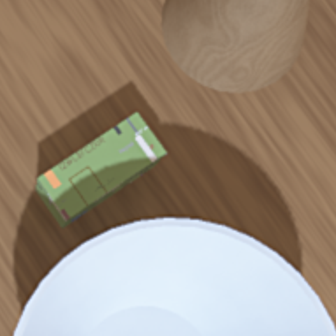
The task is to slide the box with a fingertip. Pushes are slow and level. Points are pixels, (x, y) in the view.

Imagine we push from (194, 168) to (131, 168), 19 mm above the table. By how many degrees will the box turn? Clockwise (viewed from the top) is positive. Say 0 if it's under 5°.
-12
